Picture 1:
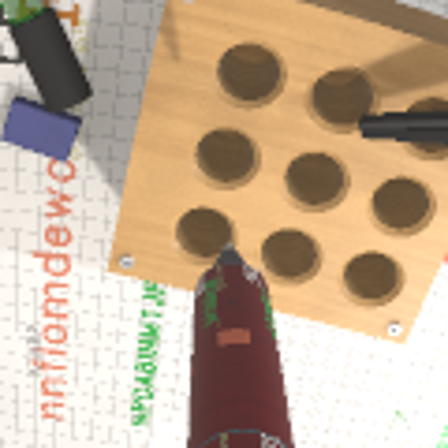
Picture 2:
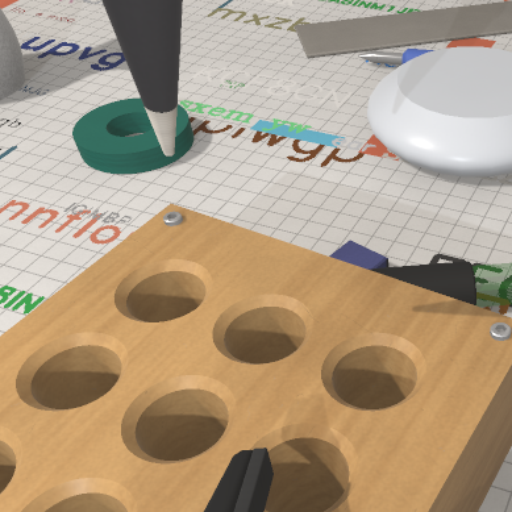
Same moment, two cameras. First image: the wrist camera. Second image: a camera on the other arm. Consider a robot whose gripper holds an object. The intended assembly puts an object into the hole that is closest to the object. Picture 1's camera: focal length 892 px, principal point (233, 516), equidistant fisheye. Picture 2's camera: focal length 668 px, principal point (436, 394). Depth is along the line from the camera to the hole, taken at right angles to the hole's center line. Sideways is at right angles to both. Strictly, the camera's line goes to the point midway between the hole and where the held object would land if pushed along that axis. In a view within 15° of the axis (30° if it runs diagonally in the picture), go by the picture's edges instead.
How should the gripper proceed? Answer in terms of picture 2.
Tilt the object's rear end 7.0° to the left and 9.9° away from the viewer, pivoting on its leading end. Move the object 7.4 mm to the right. Then push it straight in.
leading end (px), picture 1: (228, 246)
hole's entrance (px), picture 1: (224, 158)
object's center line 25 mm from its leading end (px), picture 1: (230, 279)
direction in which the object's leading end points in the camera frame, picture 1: [-0.02, -0.57, 0.82]
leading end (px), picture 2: (169, 152)
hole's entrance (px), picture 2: (263, 327)
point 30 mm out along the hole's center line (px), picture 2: (231, 206)
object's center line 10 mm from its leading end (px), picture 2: (159, 97)
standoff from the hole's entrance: 41.7 mm
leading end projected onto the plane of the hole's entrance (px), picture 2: (228, 335)
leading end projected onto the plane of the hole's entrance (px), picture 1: (237, 178)

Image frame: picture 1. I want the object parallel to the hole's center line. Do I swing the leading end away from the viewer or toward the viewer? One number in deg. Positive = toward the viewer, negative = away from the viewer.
11.8

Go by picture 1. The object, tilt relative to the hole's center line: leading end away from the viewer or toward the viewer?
away

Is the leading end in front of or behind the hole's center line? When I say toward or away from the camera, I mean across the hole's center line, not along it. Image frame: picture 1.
behind

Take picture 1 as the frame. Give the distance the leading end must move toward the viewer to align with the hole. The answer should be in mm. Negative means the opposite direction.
5.9
